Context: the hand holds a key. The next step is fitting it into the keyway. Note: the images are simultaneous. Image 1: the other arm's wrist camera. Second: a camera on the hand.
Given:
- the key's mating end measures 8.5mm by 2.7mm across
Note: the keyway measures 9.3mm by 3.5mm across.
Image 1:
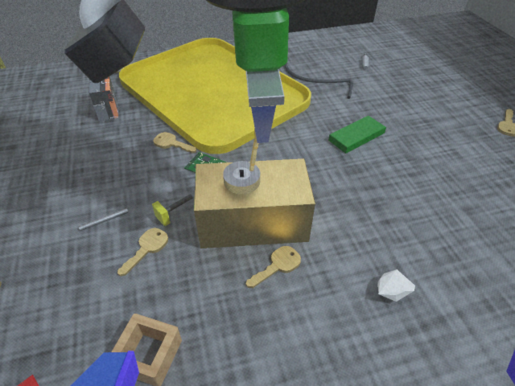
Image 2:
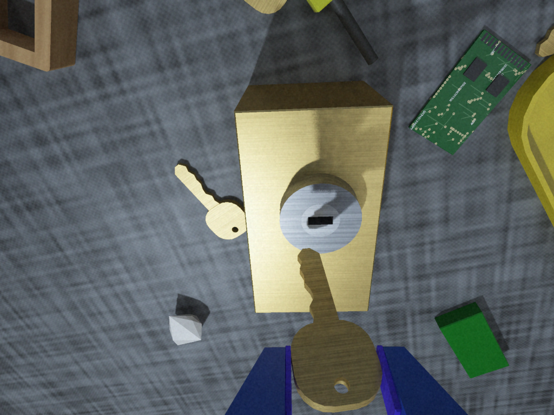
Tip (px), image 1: (251, 170)
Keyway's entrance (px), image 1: (241, 173)
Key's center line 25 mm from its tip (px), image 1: (256, 143)
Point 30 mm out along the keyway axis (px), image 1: (240, 145)
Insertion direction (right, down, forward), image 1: [0.00, 0.69, 0.72]
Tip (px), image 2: (305, 250)
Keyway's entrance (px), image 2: (320, 220)
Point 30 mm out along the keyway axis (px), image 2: (329, 273)
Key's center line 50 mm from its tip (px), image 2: (342, 394)
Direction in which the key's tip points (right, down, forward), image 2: [-0.12, -0.62, 0.77]
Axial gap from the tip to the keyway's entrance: 8.5 mm
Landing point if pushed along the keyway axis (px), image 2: (304, 237)
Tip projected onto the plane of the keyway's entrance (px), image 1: (251, 177)
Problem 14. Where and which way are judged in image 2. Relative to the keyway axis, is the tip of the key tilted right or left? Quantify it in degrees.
Left, 7 degrees
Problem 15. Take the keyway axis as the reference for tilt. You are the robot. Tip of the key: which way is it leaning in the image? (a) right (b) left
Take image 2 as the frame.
b
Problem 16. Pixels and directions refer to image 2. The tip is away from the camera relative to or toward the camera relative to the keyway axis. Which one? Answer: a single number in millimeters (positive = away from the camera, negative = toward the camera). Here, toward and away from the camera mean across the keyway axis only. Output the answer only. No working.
6.9
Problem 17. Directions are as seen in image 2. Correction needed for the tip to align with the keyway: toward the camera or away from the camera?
Toward
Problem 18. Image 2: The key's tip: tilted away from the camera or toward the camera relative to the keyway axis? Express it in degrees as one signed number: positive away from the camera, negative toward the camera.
-11
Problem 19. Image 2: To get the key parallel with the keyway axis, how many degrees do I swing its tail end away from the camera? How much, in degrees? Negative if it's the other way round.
-11
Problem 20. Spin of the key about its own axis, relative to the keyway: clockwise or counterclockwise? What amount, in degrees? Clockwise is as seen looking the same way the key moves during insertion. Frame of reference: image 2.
0 degrees
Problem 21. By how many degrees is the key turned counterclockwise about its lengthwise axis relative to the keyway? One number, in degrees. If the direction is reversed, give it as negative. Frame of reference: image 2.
0
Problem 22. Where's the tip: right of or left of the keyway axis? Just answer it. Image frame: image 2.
Left
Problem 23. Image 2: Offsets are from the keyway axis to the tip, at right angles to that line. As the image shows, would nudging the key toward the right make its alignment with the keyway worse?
No
